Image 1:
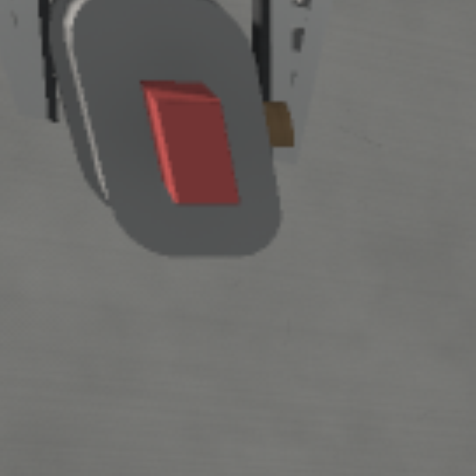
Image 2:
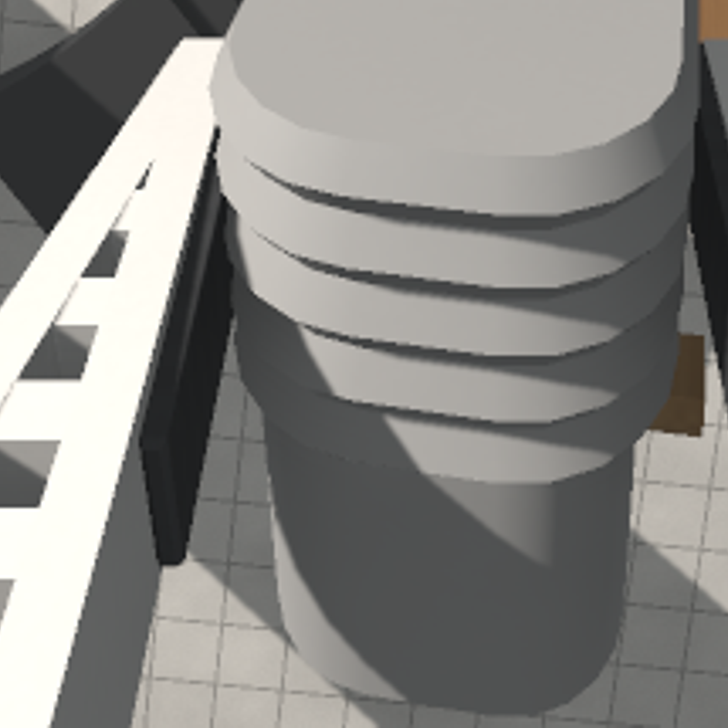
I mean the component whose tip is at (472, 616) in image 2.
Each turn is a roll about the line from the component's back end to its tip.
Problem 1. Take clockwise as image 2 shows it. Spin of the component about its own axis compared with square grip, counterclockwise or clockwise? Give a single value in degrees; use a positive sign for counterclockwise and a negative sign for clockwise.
-9
